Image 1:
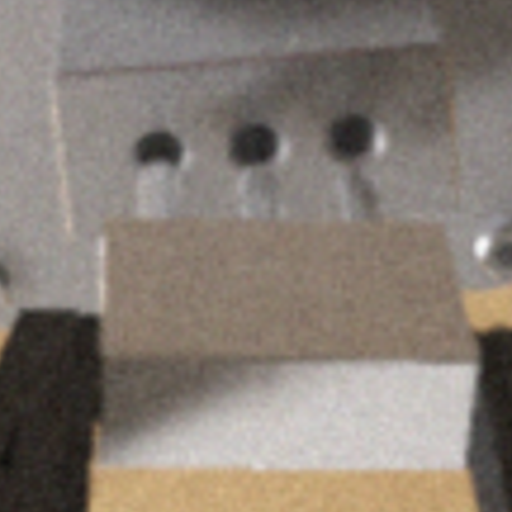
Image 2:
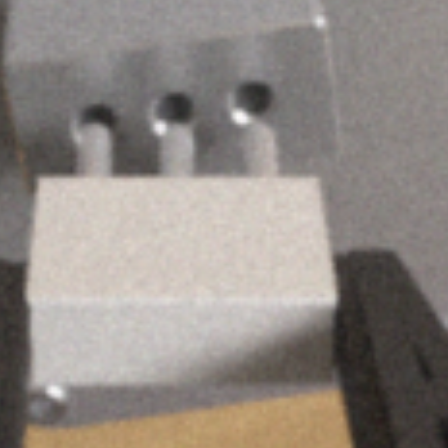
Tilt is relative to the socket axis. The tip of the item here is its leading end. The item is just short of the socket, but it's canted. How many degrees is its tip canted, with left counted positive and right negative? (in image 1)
+2°
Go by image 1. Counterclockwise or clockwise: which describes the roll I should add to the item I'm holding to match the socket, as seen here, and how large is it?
Counterclockwise, 8°.
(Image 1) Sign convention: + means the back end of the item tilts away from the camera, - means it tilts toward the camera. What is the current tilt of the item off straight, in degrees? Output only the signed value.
-2
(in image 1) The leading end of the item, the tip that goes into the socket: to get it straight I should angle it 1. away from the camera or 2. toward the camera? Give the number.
2
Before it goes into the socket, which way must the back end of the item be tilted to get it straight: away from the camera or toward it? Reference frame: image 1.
The back end must be tilted 2° away from the camera.
